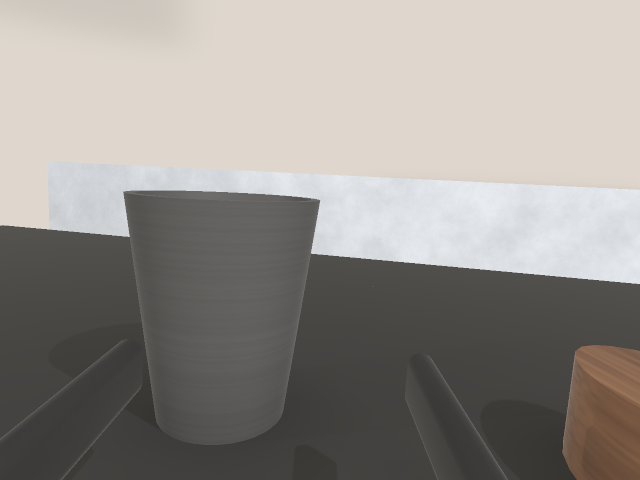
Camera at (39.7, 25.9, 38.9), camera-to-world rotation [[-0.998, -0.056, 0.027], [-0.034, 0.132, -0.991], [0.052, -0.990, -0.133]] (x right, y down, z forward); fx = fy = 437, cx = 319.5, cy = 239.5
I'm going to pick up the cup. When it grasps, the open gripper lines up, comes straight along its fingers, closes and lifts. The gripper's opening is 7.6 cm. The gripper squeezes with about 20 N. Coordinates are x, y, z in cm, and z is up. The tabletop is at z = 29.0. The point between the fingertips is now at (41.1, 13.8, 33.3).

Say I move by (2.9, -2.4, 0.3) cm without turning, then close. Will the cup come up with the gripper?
No.
